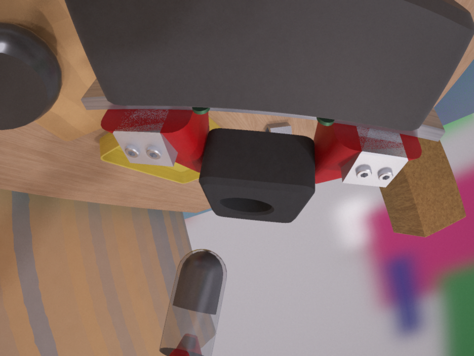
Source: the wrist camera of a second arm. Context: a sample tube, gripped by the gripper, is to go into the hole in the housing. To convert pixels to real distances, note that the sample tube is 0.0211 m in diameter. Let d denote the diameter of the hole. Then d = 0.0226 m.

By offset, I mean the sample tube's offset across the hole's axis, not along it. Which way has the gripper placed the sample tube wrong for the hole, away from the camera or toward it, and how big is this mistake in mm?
Away from the camera, 4.5 mm.

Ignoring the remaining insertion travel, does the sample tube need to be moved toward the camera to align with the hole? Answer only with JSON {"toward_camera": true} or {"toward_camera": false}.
{"toward_camera": true}

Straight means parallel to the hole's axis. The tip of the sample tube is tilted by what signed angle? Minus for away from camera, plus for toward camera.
-7°

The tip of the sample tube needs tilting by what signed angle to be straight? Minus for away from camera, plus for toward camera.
+7°

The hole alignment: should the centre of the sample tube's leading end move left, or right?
Right

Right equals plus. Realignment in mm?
13.7 mm

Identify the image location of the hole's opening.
(245, 207)

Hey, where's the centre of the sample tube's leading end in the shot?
(207, 250)

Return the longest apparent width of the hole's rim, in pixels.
53 px

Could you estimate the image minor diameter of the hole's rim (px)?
15 px

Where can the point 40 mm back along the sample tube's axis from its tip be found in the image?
(187, 341)

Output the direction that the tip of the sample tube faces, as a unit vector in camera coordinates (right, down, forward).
[0.17, -0.85, 0.49]

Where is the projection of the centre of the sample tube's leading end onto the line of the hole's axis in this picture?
(239, 253)

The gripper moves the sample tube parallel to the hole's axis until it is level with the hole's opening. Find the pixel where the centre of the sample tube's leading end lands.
(213, 206)
